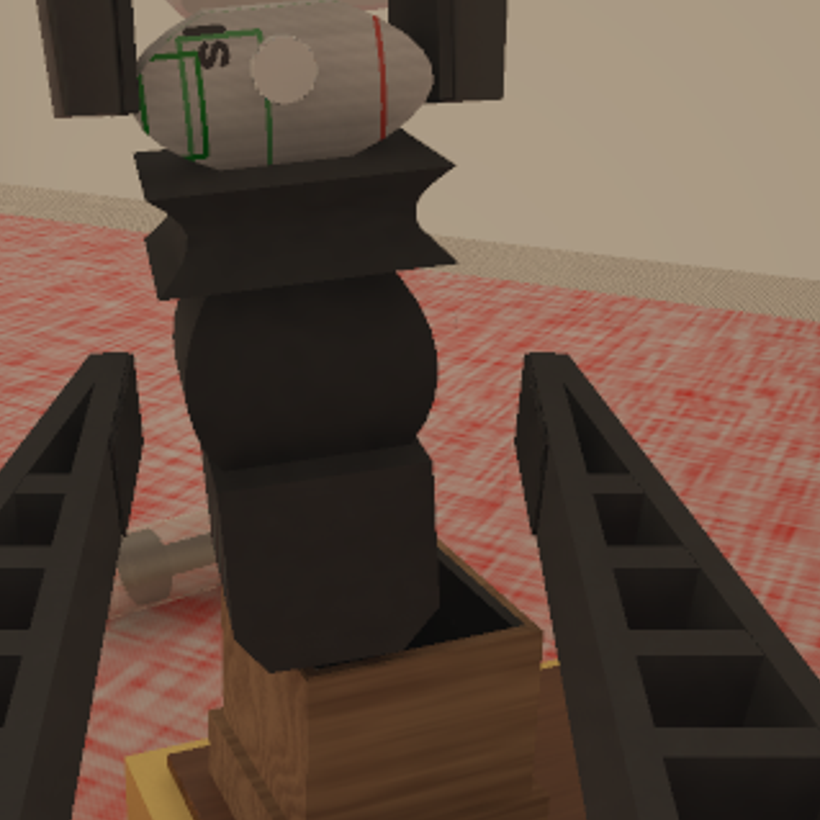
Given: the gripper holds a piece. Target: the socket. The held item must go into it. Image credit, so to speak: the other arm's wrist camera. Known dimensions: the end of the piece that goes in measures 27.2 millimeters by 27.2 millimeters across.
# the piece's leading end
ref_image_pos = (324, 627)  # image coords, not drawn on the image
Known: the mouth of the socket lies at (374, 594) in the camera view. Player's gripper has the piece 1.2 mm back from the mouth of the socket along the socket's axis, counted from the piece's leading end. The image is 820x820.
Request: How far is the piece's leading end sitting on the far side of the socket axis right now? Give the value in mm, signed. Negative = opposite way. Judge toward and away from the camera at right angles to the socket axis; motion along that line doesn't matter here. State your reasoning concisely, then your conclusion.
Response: Lower end at (324, 627), socket at (374, 594)
Gap along the axis ≈ 1.2 mm
Pushed straight in, it lands at (324, 635)
Its miss has a component of 41.6 px towards the camera
Scale that way ≈ 3.34 px/mm
Offset = 41.6 / 3.34 = 12.5 mm
Answer: -12.5
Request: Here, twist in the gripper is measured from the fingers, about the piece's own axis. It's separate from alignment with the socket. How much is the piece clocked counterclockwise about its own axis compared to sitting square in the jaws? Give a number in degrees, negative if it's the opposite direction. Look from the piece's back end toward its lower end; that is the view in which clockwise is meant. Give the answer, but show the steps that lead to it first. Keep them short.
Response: Across its lower end, its midline runs from (260, 637) to (387, 616)
Square in the fingers, that would run from (261, 640) to (385, 614)
So it's rolled about 5° clockwise
Answer: -5
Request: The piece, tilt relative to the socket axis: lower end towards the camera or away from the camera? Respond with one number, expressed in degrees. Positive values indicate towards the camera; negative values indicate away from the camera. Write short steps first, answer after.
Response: If it were straight, the piece would be seen about 60° from end-on
It's seen about 58° from end-on
Its back end leans 60 - 58 = 2° towards the camera, so its lower end points away from the camera
Answer: -2
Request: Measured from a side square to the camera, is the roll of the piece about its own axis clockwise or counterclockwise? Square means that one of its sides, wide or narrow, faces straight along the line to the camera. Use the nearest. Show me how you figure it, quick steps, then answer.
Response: Across its lower end, its midline runs from (260, 637) to (387, 616)
Square to the camera, that would run from (259, 633) to (388, 621)
So it's rolled about 8° counterclockwise
Answer: counterclockwise
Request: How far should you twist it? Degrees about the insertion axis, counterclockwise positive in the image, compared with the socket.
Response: +12
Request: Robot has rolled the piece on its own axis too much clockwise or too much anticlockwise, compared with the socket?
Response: clockwise
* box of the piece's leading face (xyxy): [251, 585, 402, 673]
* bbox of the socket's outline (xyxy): [243, 537, 516, 664]
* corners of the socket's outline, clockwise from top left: (243, 568), (420, 537), (516, 623), (319, 664)
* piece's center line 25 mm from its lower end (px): (310, 468)
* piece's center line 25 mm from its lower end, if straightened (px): (326, 464)
